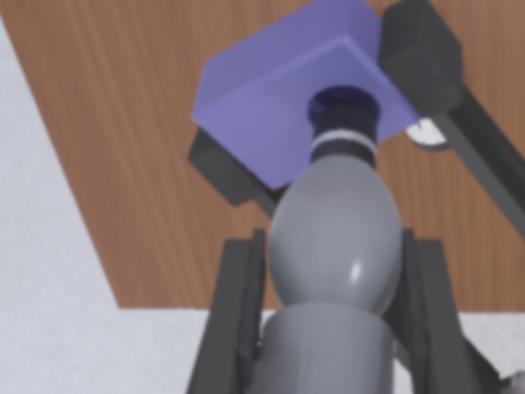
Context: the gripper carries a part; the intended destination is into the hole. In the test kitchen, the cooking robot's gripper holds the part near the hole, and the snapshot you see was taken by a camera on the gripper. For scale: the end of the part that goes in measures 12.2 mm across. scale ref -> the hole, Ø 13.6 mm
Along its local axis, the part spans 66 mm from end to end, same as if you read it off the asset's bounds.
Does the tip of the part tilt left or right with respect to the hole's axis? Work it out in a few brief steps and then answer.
Tip at (346, 123)
30 mm back along its center line: (334, 268)
If it were straight, that would be at (340, 262)
The difference has a component of 6.2 px left
At about 6.19 px/mm, that's 6.2 / 6.19 = 1.0 mm
Its rear end leans asin(1.0 / 30) = 2° that way, so its tip points right
Answer: Right
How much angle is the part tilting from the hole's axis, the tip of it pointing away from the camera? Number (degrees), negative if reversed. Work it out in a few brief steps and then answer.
If it were straight, the part would be seen about 47° from end-on
It's seen about 50° from end-on
Its rear end leans 50 - 47 = 3° away from the camera, so its tip points towards the camera
Answer: -3
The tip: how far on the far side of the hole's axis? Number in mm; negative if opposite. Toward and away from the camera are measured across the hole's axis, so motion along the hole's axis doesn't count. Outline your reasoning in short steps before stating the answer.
Tip at (346, 123), hole at (343, 112)
Gap along the axis ≈ 0.9 mm
Pushed straight in, it lands at (346, 120)
Its miss has a component of 7.2 px away from the camera
Scale that way ≈ 3.7 px/mm
Offset = 7.2 / 3.7 = 1.9 mm
Answer: +1.9
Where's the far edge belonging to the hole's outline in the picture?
(342, 137)
